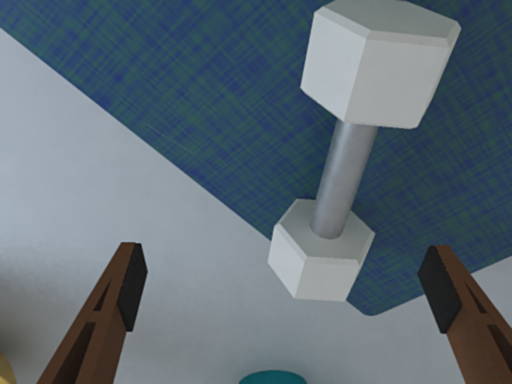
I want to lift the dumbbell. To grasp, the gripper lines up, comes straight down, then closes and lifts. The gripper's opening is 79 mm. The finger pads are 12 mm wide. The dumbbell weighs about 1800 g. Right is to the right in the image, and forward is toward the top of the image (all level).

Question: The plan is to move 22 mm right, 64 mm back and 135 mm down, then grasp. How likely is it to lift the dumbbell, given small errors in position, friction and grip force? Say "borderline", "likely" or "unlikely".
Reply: borderline

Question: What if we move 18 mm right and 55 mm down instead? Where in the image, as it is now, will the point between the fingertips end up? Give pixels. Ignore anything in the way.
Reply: [323, 150]

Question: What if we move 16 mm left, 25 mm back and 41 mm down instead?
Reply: [237, 221]

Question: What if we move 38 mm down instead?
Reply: [278, 176]

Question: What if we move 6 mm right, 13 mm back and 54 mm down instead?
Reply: [289, 176]
